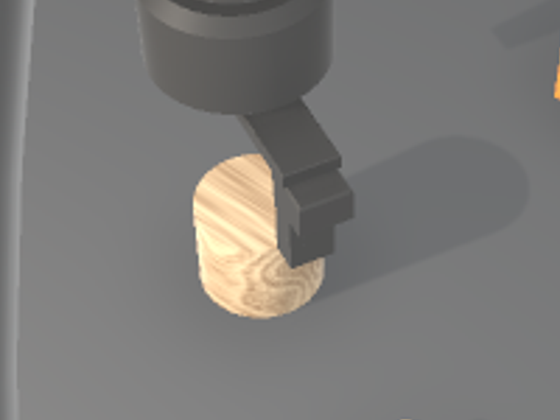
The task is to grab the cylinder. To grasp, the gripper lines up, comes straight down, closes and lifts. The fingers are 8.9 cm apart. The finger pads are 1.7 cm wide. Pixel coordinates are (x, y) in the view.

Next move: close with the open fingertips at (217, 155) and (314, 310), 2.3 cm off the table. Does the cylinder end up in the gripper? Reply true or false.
true
